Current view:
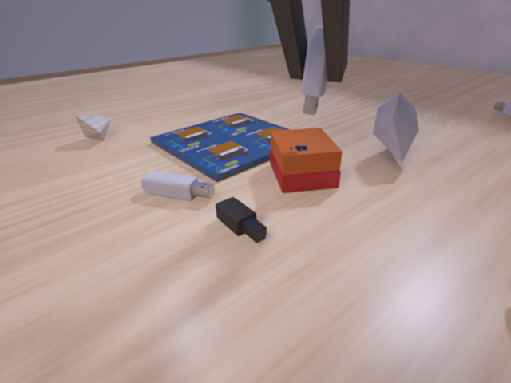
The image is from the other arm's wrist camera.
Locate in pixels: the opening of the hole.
(301, 148)

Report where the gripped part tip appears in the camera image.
(309, 113)

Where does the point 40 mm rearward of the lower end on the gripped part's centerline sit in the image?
(321, 44)

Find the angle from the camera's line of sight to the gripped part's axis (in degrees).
74 degrees

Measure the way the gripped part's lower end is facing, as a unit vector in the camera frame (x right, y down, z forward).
[-0.09, 0.87, 0.49]

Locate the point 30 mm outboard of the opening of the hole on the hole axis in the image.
(304, 101)

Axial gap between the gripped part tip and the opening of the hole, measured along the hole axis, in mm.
20.3 mm

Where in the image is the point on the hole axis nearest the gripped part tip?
(303, 117)

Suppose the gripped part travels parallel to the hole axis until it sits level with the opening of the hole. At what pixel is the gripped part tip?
(308, 143)

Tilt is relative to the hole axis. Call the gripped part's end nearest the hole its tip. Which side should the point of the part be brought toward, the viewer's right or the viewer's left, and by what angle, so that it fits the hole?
The viewer's right, 6°

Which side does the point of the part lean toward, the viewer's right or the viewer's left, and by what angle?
The viewer's left, 6°

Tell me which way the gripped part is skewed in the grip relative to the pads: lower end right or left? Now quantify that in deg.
left, 5 degrees

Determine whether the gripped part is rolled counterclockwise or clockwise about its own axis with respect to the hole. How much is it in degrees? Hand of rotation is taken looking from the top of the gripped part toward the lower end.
Hard to tell from this view: probably between 49 degrees clockwise and 12 degrees clockwise. A closer look or another angle would help.

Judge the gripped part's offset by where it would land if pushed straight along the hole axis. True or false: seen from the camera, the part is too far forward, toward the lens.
False
